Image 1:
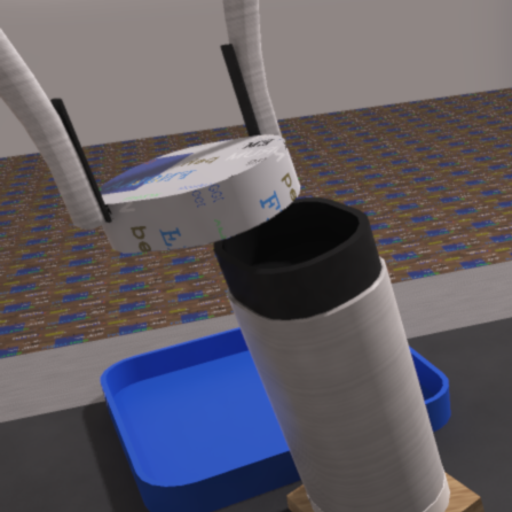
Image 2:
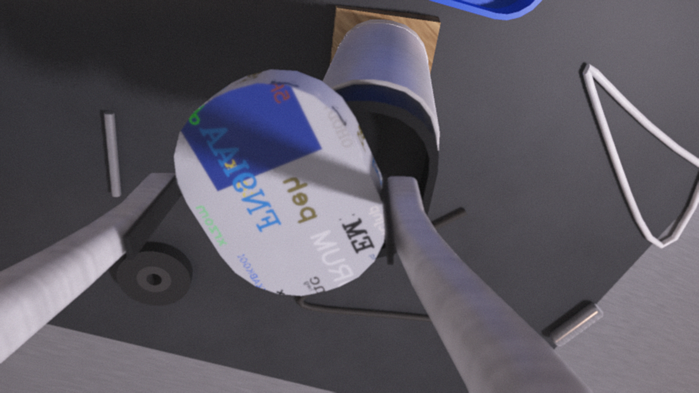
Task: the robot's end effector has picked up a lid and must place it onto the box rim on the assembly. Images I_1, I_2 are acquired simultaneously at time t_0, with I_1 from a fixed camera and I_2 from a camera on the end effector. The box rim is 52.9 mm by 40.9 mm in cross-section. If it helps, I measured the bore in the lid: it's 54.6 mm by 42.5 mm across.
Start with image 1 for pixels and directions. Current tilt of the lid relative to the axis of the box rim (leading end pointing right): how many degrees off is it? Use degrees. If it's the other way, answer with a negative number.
+1
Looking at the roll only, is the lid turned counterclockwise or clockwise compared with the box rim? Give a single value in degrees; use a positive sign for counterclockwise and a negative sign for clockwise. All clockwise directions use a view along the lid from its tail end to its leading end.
+31
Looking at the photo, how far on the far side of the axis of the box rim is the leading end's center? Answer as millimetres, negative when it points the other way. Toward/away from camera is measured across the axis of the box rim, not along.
-0.1
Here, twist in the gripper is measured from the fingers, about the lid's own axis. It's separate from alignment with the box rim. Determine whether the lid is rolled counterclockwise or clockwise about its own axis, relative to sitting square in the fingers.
Counterclockwise
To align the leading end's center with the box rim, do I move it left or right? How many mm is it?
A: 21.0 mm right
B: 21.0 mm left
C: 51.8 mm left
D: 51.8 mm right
A
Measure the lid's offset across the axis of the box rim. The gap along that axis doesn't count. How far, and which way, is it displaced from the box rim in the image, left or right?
21.0 mm left
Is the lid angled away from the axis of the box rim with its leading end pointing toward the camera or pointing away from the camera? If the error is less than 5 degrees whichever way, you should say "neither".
neither
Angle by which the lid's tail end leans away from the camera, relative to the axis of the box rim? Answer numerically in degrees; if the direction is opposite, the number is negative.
+4
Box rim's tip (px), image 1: [289, 232]
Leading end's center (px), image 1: [206, 215]
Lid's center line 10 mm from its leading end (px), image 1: [192, 183]
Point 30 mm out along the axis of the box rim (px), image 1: [256, 137]
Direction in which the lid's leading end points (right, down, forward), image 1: [0.25, 0.85, 0.46]
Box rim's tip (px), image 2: [364, 186]
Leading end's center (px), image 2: [291, 176]
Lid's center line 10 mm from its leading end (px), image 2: [285, 192]
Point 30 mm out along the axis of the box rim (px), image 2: [356, 244]
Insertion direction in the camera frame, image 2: [0.09, -0.50, 0.86]
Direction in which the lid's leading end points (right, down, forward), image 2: [0.07, -0.44, 0.90]
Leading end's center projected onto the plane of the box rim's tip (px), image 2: [300, 155]
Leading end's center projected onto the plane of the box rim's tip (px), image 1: [221, 255]
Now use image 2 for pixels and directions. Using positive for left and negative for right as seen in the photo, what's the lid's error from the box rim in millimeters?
+20.5 mm
